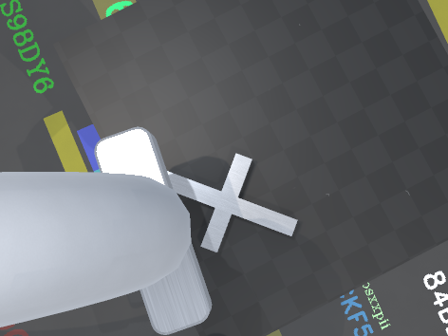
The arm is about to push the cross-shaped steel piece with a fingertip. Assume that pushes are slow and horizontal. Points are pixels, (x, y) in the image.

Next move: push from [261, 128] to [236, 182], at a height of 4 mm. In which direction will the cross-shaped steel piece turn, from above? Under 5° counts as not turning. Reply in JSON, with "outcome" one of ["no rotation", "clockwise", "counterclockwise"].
{"outcome": "no rotation"}
